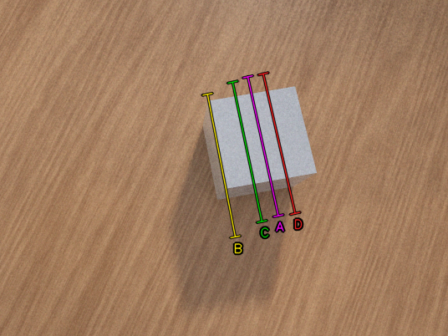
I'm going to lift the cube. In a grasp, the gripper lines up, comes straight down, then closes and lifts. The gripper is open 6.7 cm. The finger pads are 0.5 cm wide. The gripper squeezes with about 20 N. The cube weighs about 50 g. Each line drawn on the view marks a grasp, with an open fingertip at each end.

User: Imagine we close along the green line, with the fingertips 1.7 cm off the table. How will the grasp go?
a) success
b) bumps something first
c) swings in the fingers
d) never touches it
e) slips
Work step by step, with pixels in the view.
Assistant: Open fingertips: [232, 82] and [261, 221]
Way in: clear.
The fingers overlap it by 2.1 cm from their tips.
Width at the pads: 3.7 cm
Once gripped, the pads press on it head-on.
Weight: about 50 g
Center of mass: [253, 146], 0.3 cm horizontally from the middle of where it's gripped
The pads can hold that.
Answer: a
